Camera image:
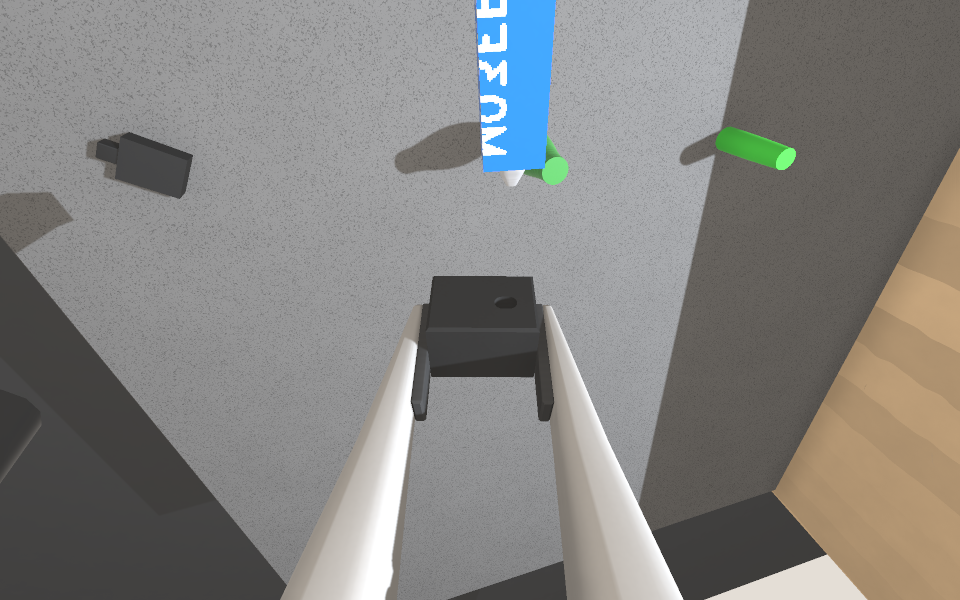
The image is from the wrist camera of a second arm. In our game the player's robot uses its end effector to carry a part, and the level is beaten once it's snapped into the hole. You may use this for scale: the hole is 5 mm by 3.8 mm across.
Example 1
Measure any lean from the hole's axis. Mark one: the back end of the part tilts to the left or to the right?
left
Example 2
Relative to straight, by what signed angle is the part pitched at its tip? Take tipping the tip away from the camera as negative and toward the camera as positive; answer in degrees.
-1.5°
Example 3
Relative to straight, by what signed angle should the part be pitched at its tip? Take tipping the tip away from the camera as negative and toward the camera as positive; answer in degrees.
+1.5°
